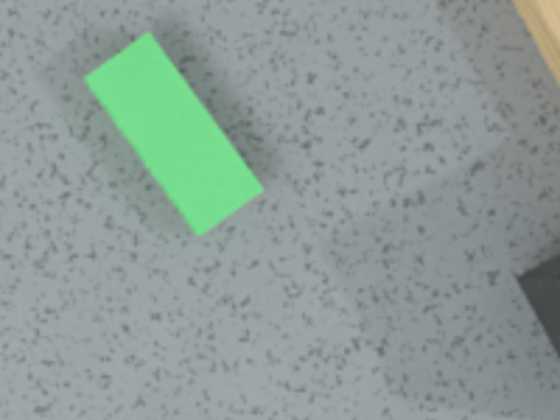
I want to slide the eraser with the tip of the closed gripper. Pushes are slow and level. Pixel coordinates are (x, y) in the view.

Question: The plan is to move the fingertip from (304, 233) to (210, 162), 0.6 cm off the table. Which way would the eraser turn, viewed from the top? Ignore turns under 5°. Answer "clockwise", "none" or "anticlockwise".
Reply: none
